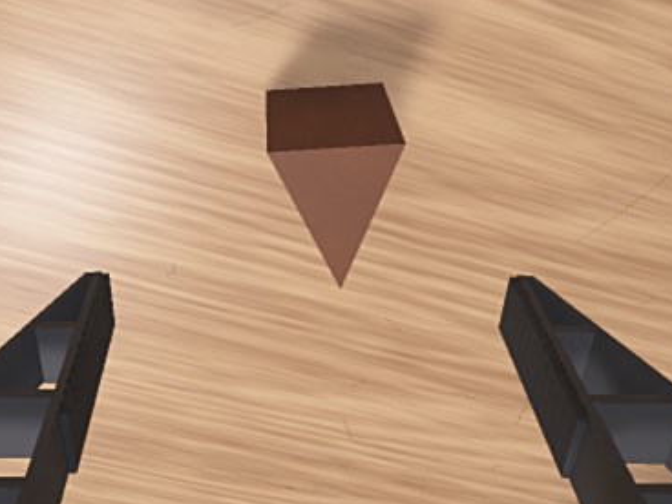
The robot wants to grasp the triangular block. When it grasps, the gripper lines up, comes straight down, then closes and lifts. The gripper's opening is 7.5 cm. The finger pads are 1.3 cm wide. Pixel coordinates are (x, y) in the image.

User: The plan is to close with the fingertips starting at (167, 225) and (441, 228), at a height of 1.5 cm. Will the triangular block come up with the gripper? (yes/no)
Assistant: yes
